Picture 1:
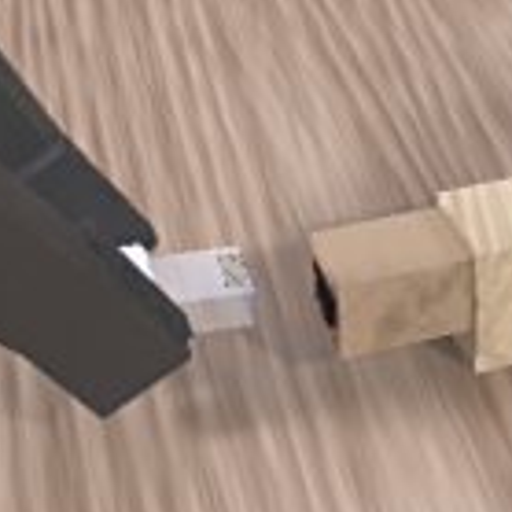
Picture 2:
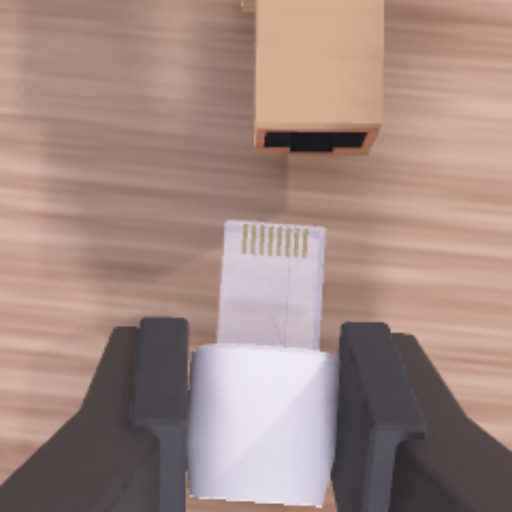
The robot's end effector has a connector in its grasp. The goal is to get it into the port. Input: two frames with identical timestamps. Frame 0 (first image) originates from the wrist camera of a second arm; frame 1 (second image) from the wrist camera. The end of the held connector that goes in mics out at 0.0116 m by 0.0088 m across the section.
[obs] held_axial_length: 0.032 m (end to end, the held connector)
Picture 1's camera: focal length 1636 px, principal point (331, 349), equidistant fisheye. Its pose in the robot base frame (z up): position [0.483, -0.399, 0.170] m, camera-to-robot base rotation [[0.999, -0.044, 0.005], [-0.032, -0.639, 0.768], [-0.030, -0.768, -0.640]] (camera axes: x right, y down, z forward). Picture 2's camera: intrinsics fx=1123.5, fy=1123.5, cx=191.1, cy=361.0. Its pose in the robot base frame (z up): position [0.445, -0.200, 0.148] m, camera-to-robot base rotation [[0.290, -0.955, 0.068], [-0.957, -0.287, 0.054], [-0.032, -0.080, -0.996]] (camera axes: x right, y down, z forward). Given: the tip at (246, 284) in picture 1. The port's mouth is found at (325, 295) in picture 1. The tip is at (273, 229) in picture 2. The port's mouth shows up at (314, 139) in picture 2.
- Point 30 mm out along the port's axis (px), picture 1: (136, 337)
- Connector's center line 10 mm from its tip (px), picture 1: (183, 293)
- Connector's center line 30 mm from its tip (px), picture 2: (257, 482)
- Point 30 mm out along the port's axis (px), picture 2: (311, 387)
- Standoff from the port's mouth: 11.3 mm
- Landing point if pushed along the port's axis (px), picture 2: (275, 135)
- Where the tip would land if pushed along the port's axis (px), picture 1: (316, 269)
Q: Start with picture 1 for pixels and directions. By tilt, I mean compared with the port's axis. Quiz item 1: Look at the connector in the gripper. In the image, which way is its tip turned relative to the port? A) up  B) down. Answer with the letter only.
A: B
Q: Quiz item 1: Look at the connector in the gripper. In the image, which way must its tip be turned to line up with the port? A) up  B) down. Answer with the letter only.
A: A
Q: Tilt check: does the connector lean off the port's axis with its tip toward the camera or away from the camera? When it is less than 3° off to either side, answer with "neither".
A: neither
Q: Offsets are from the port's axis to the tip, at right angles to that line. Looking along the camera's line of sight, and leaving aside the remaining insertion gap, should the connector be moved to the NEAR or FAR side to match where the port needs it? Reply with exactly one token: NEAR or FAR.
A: NEAR
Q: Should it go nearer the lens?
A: Yes
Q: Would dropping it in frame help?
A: Yes
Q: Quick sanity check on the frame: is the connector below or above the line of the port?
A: Above
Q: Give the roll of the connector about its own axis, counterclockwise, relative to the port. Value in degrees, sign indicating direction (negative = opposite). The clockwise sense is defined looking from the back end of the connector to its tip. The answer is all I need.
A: -2
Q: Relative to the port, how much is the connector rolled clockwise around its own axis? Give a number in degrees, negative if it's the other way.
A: 2
